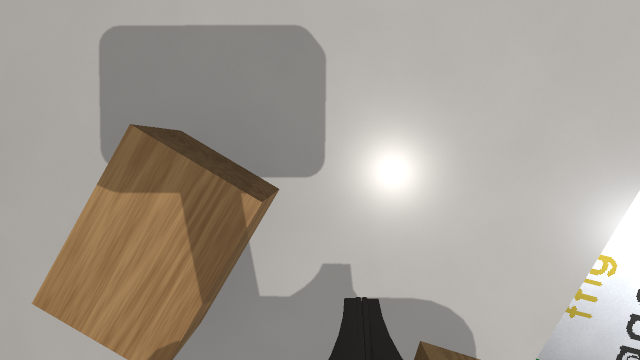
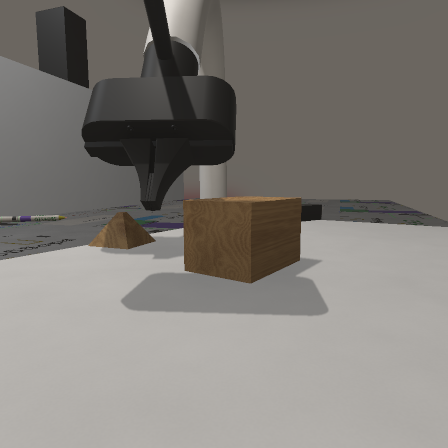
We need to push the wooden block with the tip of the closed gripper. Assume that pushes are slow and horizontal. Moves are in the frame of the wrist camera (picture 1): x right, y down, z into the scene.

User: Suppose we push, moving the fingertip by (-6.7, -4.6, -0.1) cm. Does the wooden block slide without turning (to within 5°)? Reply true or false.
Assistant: false
